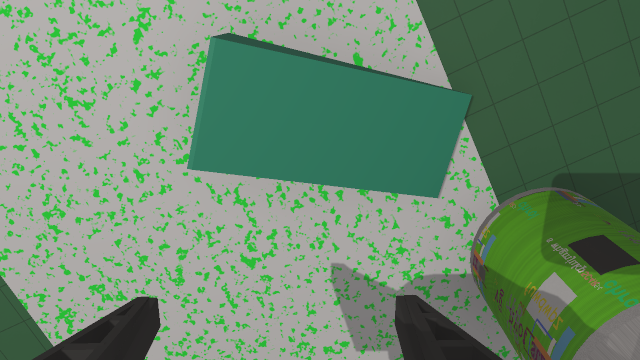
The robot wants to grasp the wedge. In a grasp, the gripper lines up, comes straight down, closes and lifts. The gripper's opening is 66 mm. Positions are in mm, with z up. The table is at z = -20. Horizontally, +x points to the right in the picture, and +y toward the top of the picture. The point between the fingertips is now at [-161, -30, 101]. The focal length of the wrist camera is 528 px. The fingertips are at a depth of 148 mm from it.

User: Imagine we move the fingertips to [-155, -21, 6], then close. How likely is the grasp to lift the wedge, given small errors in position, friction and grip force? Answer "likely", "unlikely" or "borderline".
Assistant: unlikely

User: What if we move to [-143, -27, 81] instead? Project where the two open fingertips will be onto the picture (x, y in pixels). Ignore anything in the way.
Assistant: [233, 270] and [443, 269]

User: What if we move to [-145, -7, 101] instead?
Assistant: [212, 237] and [458, 235]

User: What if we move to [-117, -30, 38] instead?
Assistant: [315, 225] and [481, 224]

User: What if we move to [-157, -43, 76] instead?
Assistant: [196, 305] and [394, 303]

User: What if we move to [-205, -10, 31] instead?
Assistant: [90, 171] and [258, 171]

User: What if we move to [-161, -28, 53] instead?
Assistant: [195, 237] and [375, 236]

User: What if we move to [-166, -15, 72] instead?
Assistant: [162, 222] and [366, 221]
